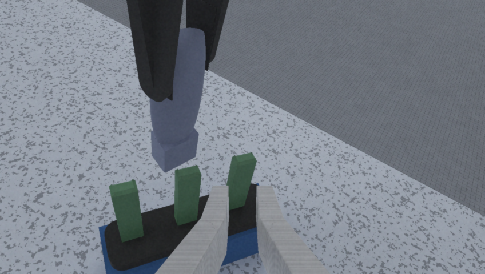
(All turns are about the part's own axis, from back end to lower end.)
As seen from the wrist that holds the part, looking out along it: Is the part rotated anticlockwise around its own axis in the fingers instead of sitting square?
no
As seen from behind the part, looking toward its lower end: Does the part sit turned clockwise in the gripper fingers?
yes
